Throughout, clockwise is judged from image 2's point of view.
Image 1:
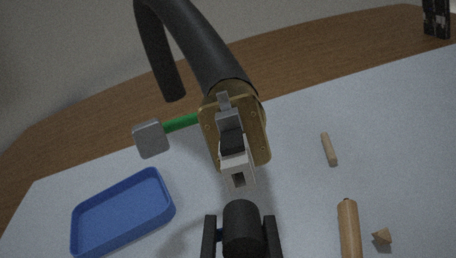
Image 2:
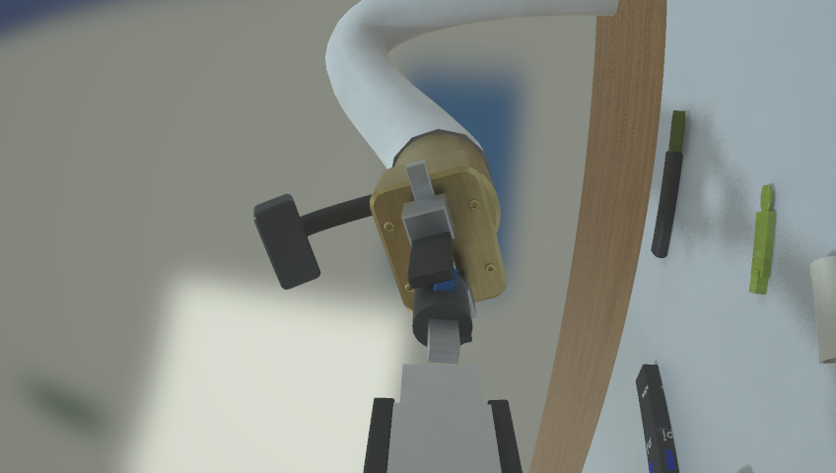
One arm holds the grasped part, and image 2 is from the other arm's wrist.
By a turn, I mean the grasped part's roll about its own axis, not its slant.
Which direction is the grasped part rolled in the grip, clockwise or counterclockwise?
Clockwise
